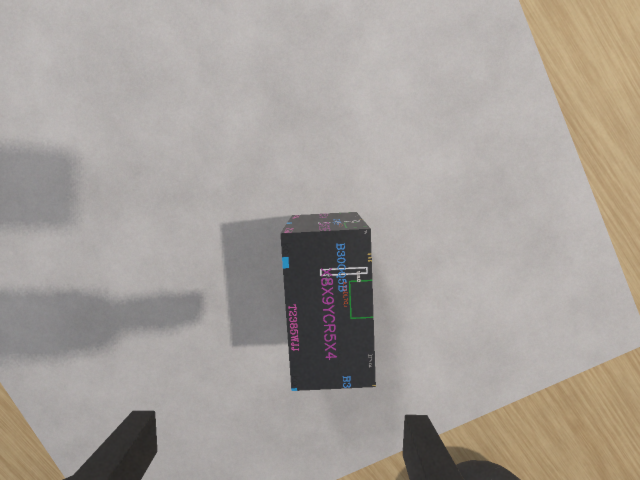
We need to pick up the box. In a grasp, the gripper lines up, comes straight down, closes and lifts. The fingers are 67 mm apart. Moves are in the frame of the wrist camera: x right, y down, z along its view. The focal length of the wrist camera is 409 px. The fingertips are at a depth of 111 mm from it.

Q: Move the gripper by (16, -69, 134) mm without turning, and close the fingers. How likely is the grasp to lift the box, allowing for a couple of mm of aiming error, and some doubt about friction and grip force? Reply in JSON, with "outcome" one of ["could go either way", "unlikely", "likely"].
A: {"outcome": "could go either way"}
